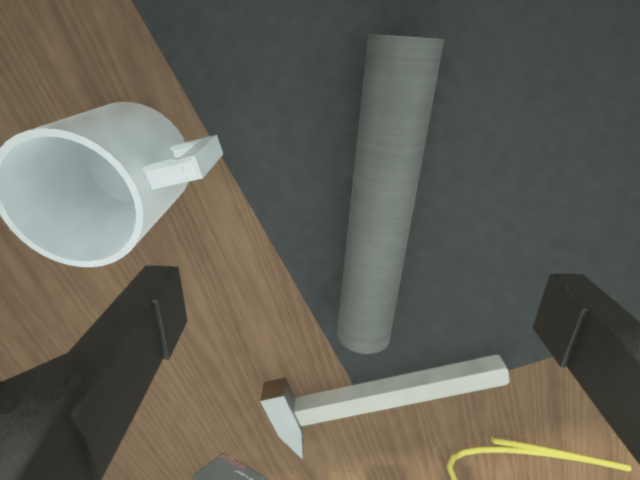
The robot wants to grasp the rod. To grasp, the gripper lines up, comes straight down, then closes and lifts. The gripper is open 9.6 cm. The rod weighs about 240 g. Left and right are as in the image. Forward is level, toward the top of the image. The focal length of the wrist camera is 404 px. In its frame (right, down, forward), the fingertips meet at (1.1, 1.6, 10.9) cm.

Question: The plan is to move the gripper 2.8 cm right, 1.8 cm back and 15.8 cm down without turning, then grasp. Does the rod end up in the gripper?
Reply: Yes.

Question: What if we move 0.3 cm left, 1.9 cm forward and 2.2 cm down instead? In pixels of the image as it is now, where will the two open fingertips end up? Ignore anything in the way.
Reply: (185, 198) and (509, 204)

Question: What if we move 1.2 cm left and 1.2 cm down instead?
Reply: (156, 271) and (480, 277)
